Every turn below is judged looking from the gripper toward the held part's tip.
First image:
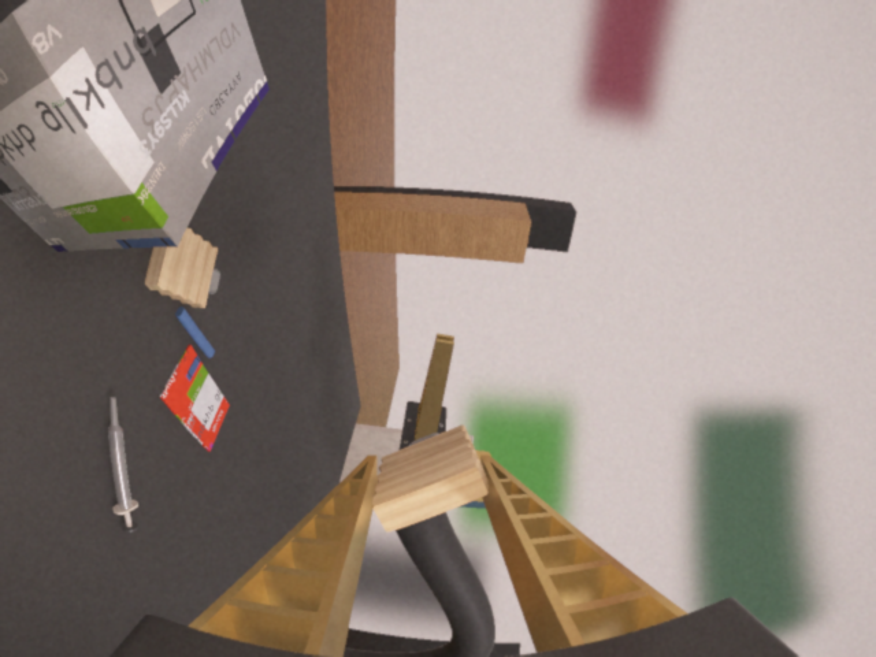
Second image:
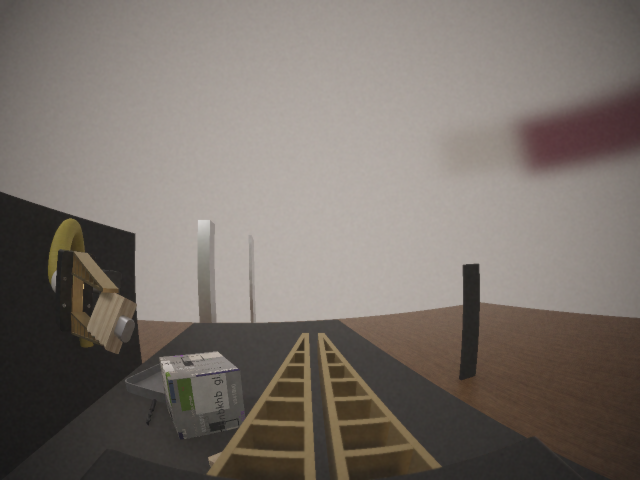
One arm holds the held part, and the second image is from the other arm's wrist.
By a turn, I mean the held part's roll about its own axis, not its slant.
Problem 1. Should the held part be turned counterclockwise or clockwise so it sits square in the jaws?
clockwise

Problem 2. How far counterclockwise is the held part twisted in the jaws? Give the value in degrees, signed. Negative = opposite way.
24
